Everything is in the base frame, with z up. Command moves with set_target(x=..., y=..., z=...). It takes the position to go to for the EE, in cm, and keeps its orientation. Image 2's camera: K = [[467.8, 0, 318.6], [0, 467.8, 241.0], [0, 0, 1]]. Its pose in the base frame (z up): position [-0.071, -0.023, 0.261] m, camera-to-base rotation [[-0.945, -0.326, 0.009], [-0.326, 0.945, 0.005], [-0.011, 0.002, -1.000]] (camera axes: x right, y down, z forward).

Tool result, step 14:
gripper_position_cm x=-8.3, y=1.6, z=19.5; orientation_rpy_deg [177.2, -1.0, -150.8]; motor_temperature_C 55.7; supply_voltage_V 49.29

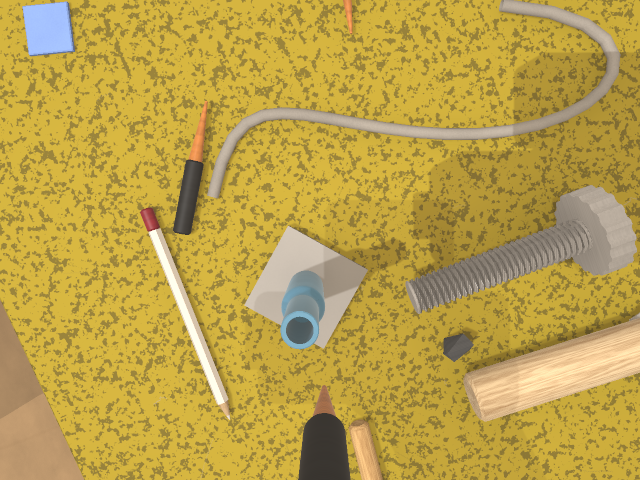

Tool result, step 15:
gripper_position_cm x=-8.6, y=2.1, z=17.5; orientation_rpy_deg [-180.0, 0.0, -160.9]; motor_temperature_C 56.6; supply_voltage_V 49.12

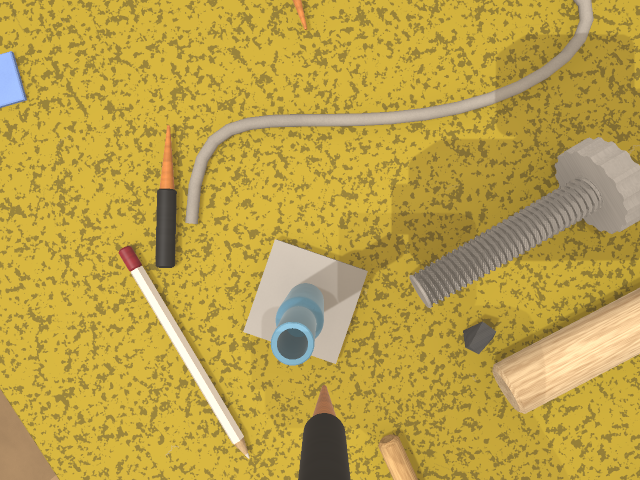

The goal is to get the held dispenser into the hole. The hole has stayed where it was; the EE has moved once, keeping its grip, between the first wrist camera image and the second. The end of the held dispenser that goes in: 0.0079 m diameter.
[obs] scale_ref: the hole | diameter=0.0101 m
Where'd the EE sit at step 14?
x=-8.3, y=1.6, z=19.5
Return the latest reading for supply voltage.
49.12 V
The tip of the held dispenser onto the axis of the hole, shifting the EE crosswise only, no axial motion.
set_target(x=-7.2, y=1.1, z=17.5)
